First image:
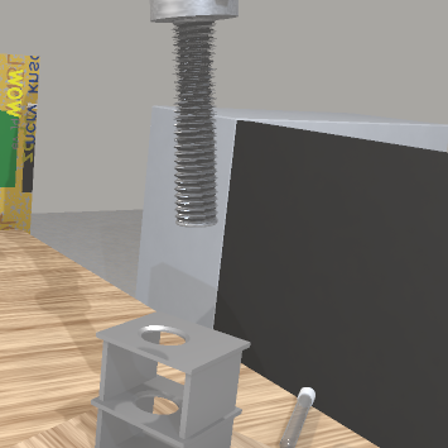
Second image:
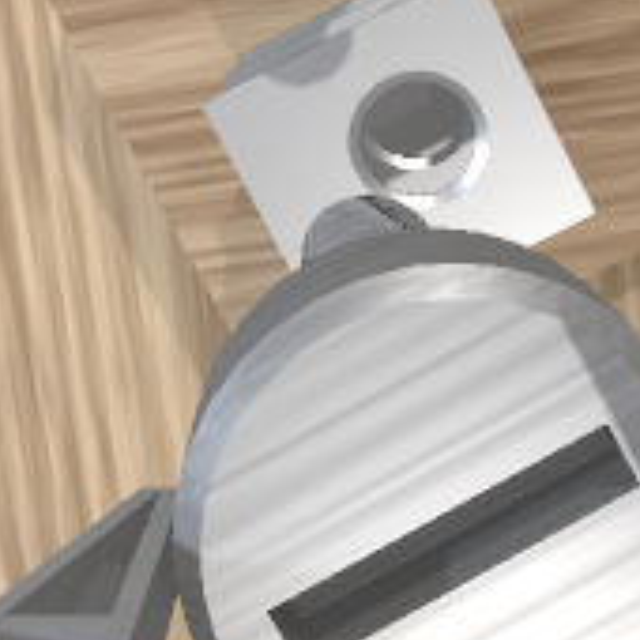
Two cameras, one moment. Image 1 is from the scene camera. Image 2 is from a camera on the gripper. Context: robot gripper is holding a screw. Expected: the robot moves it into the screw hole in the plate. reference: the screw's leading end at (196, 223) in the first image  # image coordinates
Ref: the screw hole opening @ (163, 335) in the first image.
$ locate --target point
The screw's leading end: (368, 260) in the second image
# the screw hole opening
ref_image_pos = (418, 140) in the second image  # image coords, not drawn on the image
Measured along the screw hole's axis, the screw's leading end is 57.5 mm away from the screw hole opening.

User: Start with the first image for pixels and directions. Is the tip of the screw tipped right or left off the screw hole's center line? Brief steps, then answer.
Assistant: Tip at (196, 223)
50 mm back along its center line: (195, 113)
If it were straight, that would be at (207, 113)
The difference has a component of 12.8 px left
At about 2.27 px/mm, that's 12.8 / 2.27 = 5.6 mm
Its back end leans asin(5.6 / 50) = 6° that way, so its tip points right
Final answer: Right

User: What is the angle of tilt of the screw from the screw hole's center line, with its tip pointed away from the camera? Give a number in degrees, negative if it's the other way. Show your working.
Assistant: If it were straight, the screw would be seen about 78° from end-on
It's seen about 79° from end-on
Its back end leans 79 - 78 = 1° away from the camera, so its tip points toward the camera
Final answer: -1

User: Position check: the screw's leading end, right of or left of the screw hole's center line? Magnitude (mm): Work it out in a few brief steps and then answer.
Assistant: Tip at (196, 223), screw hole at (163, 335)
Gap along the axis ≈ 57.5 mm
Pushed straight in, it lands at (184, 340)
Its miss has a component of 20.9 px right
Scale that way ≈ 2.1 px/mm
Offset = 20.9 / 2.1 = 10.0 mm
Final answer: 10.0 mm right

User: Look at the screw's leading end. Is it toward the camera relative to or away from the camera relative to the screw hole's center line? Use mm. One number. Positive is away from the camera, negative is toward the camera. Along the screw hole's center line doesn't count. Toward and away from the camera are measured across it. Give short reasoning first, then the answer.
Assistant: Tip at (196, 223), screw hole at (163, 335)
Gap along the axis ≈ 57.5 mm
Pushed straight in, it lands at (184, 340)
Its miss has a component of 3.1 px toward the camera
Scale that way ≈ 0.75 px/mm
Offset = 3.1 / 0.75 = 4.1 mm
Final answer: -4.1
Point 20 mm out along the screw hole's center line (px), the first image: (167, 295)
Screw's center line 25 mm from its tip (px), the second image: (379, 296)
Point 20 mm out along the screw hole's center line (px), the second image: (421, 162)
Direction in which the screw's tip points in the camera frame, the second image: [-0.06, -0.09, 0.99]
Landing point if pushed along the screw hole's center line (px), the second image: (371, 175)
